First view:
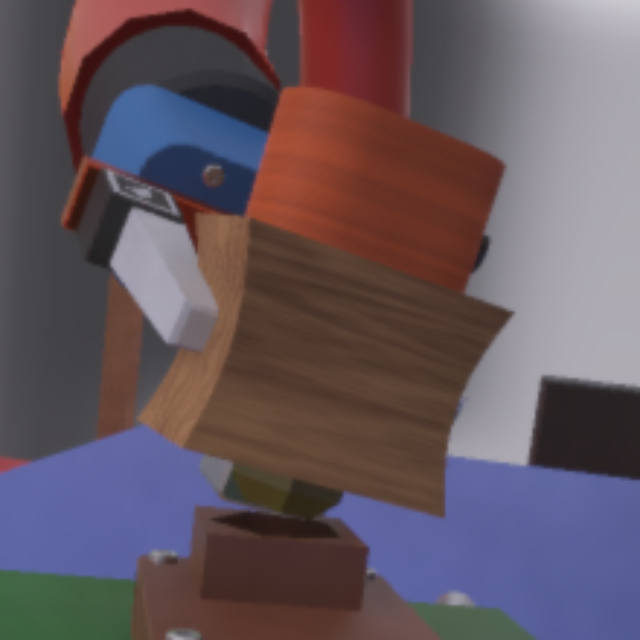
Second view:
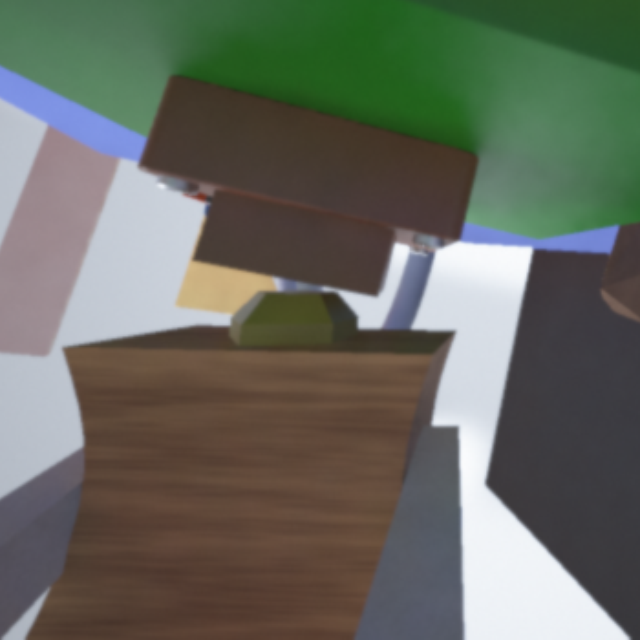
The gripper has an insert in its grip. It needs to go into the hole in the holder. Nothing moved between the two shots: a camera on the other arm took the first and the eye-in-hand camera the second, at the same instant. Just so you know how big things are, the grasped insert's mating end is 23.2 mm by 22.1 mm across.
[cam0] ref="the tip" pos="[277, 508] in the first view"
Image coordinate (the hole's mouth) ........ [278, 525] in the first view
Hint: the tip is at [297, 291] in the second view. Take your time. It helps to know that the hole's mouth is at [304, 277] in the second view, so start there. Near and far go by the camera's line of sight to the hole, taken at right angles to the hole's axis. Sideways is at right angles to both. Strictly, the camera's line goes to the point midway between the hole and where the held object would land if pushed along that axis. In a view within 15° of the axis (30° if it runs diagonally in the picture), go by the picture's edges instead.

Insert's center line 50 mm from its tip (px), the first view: [352, 268]
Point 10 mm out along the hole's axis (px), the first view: [283, 476]
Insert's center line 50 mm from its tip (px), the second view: [273, 579]
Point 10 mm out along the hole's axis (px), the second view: [290, 327]
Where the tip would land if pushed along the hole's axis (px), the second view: [300, 279]
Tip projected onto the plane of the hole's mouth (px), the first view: [276, 519]
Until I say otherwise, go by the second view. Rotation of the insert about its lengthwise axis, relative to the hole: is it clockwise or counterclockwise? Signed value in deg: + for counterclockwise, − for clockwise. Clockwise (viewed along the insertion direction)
+13
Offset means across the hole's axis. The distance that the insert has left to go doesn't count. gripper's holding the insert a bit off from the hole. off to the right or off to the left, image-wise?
to the left
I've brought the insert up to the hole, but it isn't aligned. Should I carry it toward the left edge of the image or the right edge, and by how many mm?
The right edge, 0.6 mm
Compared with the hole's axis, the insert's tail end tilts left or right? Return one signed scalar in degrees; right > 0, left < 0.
+11
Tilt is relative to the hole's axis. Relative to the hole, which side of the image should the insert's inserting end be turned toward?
Right
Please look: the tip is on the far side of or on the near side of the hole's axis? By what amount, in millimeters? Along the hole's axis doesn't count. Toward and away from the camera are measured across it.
Hard to tell from this view: probably between 9.0 mm to the near side and 5.0 mm to the far side. A closer look or another angle would help.
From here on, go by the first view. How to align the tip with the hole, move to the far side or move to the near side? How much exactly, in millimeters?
Hard to tell from this view: probably between 17.0 mm to the near side and 3.0 mm to the near side. A closer look or another angle would help.
